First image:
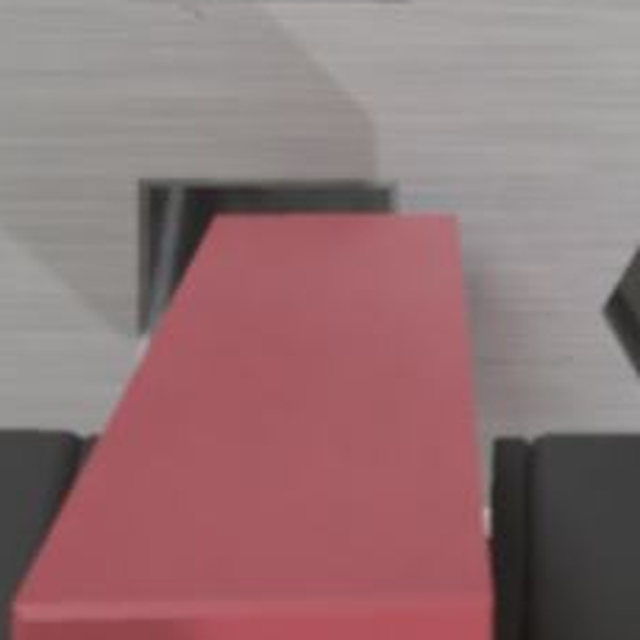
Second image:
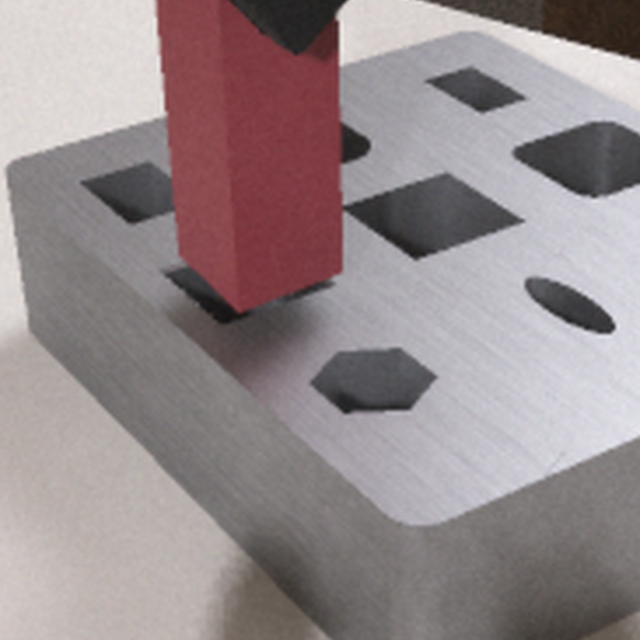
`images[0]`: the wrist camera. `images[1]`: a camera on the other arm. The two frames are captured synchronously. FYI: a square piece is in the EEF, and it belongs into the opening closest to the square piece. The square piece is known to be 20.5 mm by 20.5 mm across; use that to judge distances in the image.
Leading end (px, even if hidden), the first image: (337, 330)
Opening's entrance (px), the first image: (268, 308)
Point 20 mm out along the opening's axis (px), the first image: (230, 354)
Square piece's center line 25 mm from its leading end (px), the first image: (324, 408)
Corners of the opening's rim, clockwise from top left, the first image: (146, 187), (389, 189), (388, 429), (146, 427)
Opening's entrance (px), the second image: (246, 277)
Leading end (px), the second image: (260, 266)
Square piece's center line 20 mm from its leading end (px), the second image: (254, 166)
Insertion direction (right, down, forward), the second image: [0.03, 0.82, 0.57]
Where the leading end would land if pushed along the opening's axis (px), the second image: (262, 295)
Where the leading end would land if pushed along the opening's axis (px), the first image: (345, 318)
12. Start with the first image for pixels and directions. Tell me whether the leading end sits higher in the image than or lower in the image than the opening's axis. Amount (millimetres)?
Lower, 0.9 mm
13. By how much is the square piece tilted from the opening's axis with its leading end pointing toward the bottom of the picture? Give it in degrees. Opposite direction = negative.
-2
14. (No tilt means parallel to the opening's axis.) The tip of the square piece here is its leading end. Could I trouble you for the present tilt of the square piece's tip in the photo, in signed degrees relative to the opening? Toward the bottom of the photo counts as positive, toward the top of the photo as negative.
-2°
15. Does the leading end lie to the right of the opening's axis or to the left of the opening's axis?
Right
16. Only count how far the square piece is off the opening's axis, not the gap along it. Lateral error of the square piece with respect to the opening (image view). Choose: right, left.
Right
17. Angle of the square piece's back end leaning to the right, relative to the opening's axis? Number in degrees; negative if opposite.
5
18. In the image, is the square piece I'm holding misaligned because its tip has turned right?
No
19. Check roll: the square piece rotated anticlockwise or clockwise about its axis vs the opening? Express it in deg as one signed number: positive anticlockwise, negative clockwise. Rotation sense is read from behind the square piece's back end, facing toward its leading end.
0
